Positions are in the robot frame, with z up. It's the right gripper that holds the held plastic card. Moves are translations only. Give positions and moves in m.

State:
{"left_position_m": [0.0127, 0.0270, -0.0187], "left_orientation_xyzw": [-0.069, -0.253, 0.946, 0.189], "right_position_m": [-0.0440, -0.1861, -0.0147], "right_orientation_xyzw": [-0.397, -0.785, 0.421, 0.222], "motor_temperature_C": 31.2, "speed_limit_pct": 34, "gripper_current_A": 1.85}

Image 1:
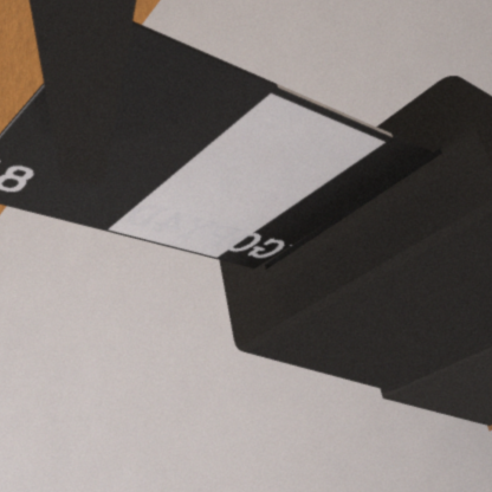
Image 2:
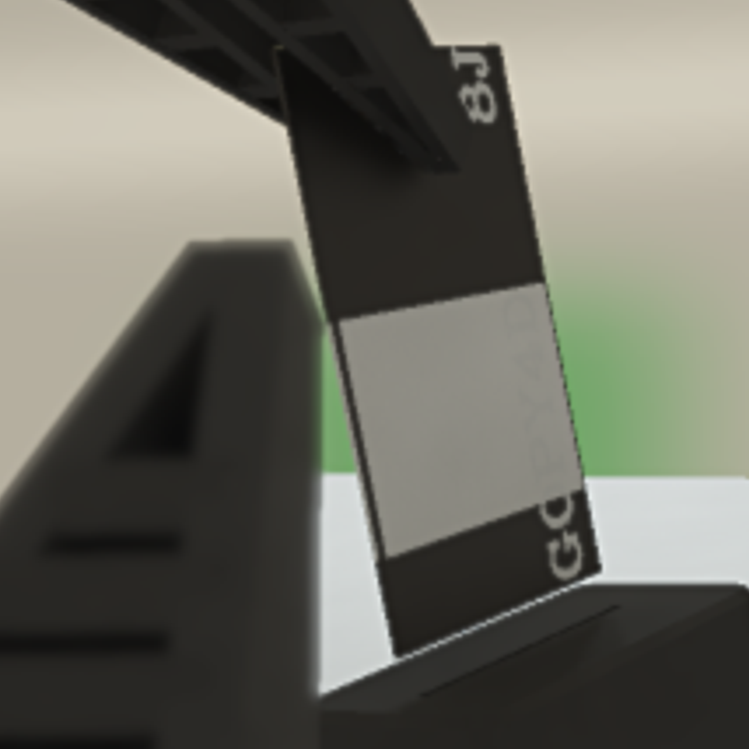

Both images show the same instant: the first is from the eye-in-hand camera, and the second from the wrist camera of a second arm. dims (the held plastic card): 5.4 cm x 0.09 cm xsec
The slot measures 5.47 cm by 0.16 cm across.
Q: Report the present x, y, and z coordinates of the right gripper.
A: [-0.0440, -0.1861, -0.0147]
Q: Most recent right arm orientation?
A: [-0.397, -0.785, 0.421, 0.222]
